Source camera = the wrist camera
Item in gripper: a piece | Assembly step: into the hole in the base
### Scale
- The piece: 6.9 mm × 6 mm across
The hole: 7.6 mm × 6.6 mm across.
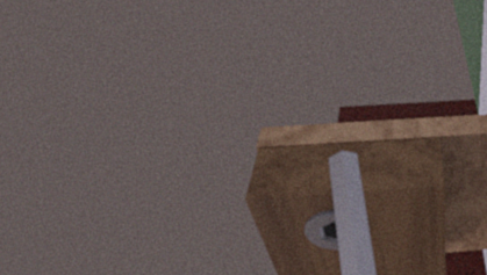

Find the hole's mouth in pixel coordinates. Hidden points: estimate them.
[336, 232]
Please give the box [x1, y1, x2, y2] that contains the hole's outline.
[322, 224, 349, 241]
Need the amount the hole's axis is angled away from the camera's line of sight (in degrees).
54°
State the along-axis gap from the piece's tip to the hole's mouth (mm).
2.3 mm
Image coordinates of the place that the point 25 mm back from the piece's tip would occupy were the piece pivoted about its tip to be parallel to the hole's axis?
[334, 257]
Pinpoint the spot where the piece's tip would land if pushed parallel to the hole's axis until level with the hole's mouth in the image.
[344, 151]
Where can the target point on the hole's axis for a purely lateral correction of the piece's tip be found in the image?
[335, 240]
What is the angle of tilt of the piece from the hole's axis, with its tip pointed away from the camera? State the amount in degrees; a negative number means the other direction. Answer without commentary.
-4
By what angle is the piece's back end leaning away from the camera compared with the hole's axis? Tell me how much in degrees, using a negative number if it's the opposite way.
4
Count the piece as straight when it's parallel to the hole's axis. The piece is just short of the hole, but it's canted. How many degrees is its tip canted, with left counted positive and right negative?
+10°
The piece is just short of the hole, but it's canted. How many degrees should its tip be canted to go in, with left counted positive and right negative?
-10°
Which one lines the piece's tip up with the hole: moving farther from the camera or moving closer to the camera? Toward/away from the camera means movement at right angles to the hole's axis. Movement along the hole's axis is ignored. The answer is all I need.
Farther
